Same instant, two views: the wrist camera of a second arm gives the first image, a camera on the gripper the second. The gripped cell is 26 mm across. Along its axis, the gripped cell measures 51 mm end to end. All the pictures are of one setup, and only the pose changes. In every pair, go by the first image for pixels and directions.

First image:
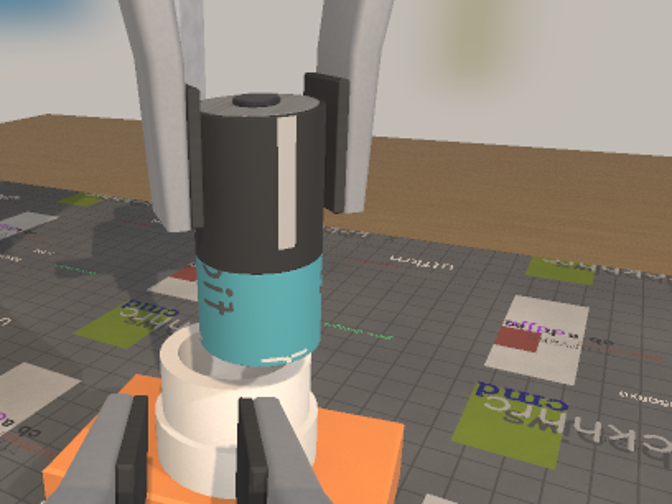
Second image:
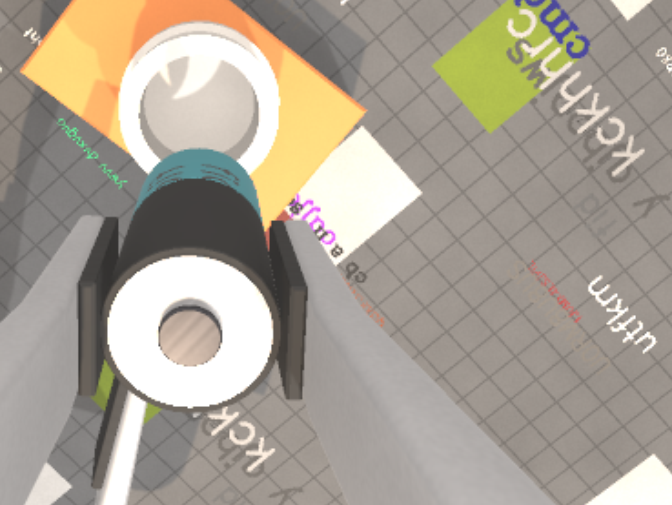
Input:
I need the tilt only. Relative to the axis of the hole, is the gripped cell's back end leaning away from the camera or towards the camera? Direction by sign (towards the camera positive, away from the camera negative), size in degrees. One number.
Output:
2.2

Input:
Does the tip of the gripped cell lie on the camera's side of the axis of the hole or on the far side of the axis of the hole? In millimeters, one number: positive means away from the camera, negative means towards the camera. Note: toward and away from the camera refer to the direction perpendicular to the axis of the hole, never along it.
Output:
-17

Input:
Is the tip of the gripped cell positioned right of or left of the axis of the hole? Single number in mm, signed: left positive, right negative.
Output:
-6

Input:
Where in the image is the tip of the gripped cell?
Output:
(259, 336)

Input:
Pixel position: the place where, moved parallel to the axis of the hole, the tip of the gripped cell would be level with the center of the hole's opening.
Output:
(259, 385)

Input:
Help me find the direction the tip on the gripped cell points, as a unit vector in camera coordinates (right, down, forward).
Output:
[0.05, 0.92, 0.39]

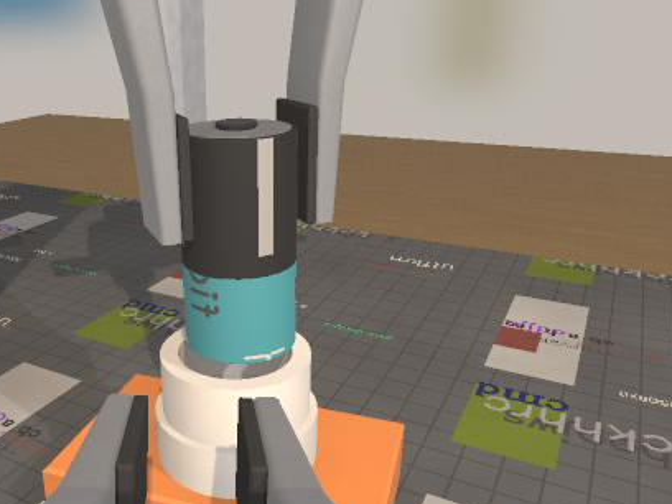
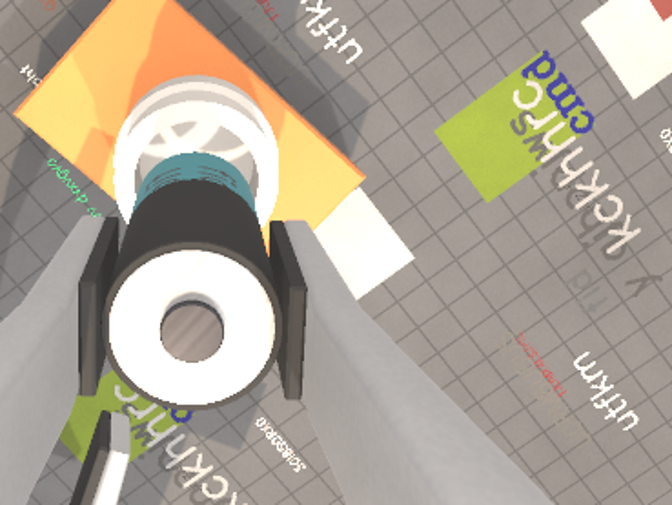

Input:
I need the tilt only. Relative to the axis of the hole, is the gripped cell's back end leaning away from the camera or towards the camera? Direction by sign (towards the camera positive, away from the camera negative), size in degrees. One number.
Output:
0.0

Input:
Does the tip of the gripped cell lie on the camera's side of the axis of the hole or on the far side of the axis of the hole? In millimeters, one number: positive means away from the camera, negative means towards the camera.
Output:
-4

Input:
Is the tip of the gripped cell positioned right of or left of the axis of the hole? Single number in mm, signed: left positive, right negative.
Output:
-1

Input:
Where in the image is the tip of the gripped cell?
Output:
(240, 338)

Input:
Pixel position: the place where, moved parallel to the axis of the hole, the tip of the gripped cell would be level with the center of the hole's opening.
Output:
(240, 358)

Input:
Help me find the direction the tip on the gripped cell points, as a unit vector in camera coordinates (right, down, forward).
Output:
[0.04, 0.93, 0.35]

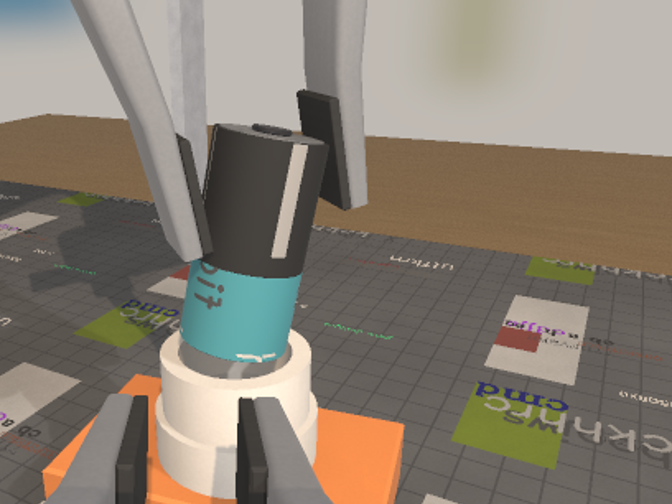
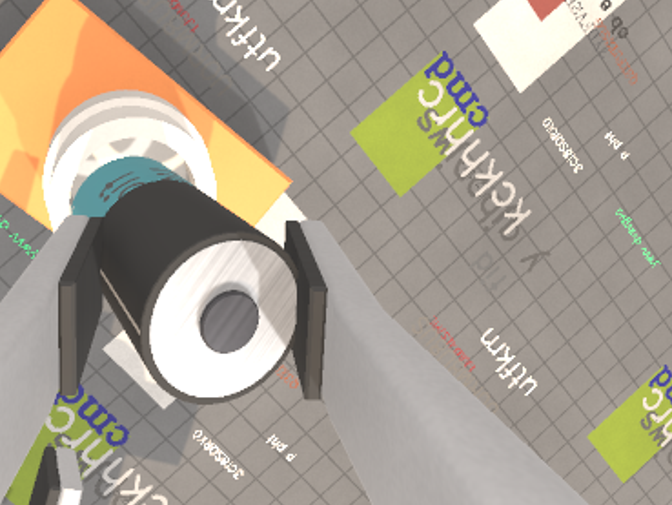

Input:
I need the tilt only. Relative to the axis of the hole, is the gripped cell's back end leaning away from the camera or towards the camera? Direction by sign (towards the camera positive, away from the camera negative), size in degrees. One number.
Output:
-5.0

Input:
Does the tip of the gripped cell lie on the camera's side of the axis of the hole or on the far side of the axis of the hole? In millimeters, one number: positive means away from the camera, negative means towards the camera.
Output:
-2

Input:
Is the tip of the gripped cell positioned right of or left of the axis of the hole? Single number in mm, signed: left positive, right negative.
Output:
1

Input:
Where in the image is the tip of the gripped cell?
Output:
(232, 339)

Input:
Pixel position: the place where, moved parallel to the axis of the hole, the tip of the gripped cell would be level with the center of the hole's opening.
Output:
(232, 354)

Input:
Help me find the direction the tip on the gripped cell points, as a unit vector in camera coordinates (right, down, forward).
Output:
[-0.16, 0.95, 0.28]

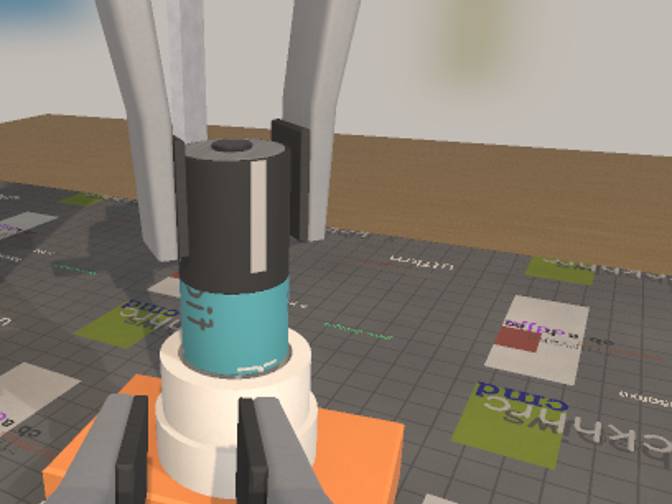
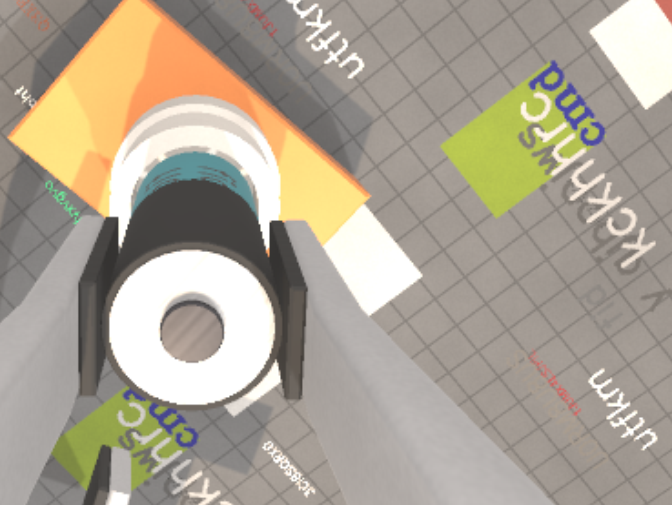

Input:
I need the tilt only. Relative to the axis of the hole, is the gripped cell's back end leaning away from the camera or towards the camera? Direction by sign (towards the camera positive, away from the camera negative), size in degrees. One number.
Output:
0.0

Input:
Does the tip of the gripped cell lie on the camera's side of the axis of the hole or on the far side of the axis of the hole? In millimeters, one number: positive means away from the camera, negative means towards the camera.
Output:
0

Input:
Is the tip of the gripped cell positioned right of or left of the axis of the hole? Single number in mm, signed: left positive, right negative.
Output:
0

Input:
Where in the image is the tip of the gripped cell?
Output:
(235, 349)

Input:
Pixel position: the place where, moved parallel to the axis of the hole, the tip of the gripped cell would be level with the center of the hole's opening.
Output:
(235, 350)

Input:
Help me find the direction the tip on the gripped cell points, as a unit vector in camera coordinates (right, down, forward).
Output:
[0.03, 0.93, 0.35]
